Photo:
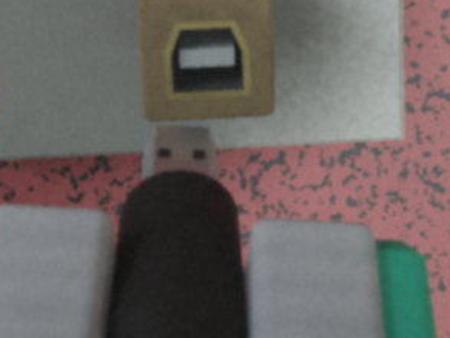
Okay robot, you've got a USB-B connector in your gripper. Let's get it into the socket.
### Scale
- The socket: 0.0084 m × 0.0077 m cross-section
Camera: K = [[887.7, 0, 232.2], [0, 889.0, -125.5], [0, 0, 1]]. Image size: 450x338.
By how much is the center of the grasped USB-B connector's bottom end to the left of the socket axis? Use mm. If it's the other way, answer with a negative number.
+2.7
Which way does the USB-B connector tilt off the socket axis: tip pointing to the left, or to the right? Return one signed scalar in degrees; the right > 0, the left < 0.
-1.1
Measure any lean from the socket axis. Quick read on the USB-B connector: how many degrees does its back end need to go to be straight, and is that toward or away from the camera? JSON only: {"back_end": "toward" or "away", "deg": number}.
{"back_end": "toward", "deg": 5.4}
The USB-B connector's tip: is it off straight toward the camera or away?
Toward, by 5.4°.
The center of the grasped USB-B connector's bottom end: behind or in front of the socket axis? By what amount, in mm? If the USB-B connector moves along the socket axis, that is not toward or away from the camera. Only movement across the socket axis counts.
Behind, 7.9 mm
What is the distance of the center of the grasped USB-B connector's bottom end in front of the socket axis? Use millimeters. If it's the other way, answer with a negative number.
-7.9
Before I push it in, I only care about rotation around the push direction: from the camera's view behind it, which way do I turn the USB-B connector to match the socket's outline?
Counterclockwise
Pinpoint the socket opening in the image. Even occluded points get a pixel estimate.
[206, 59]
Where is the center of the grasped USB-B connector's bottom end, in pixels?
[180, 155]
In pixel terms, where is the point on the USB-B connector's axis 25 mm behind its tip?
[177, 324]
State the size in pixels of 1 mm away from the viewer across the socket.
8.2
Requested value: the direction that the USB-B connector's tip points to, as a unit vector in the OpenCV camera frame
[-0.05, -0.25, 0.97]
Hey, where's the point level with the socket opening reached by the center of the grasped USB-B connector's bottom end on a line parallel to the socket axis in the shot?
[182, 123]
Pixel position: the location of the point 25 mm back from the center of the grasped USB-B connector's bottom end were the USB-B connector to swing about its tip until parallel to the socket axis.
[171, 299]
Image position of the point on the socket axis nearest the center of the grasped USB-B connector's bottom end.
[207, 86]
